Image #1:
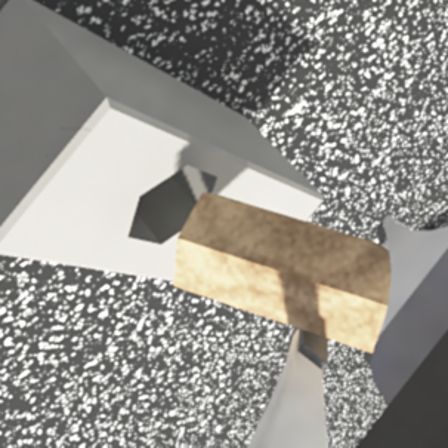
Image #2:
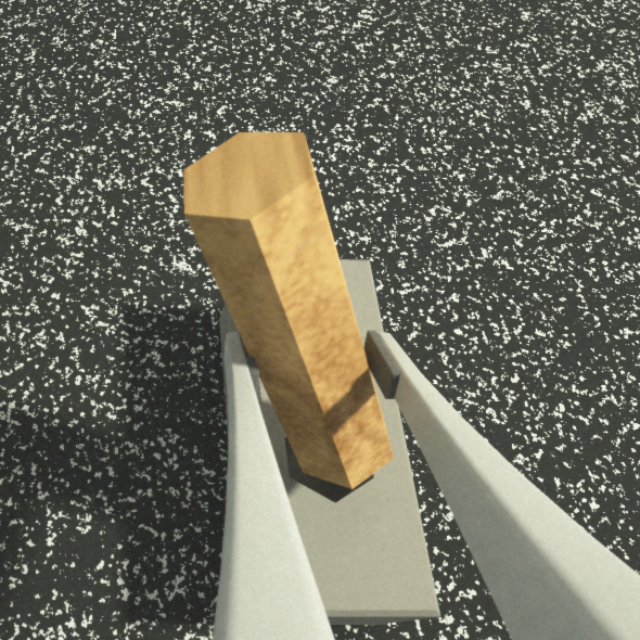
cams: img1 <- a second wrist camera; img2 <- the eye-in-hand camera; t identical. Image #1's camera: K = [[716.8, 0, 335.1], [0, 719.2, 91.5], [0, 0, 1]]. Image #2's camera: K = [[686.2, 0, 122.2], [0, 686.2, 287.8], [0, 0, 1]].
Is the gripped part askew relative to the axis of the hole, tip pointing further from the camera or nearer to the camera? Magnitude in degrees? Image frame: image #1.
8° nearer
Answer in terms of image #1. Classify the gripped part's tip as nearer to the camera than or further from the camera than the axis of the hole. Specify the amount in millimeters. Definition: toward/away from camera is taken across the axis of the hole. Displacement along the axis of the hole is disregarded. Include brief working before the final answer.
Image #1: tip at (198, 238), hole at (173, 206)
Image #2: tip at (343, 443), hole at (328, 453)
Let g be the gap along the axis, d the offset away from image #1's camera, and s the offset to the right in image #1
s ≈ -0.4 mm
In image #1 it looks 10.6 mm out along the axis: 0.83 g + 0.56 d = 10.6
In image #2 it looks 0.8 mm across the axis (down is positive): -0.52 d - 0.85 s = 0.8
Solving: g = 13.4 mm, d = -0.9 mm
=> 0.9 mm nearer
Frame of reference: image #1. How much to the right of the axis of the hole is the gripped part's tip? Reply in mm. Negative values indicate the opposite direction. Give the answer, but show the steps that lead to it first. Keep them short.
Tip at (198, 238), hole at (173, 206)
Gap along the axis ≈ 13.4 mm
Pushed straight in, it lands at (171, 205)
Its miss has a component of 1.6 px to the left
Scale that way ≈ 3.78 px/mm
Offset = 1.6 / 3.78 = 0.4 mm
=> -0.4
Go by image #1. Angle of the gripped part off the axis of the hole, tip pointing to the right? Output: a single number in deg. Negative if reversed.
-30
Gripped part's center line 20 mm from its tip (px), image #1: (267, 260)
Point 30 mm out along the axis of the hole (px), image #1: (236, 282)
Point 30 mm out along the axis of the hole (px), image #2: (362, 422)
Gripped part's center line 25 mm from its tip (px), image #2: (324, 393)
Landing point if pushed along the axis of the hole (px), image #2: (329, 456)
